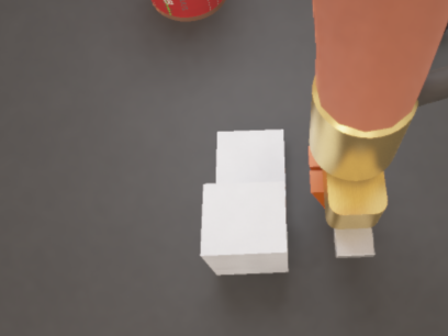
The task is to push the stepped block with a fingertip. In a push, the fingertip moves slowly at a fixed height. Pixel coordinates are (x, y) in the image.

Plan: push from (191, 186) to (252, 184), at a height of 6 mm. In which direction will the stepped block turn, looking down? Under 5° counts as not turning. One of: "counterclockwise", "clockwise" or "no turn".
clockwise
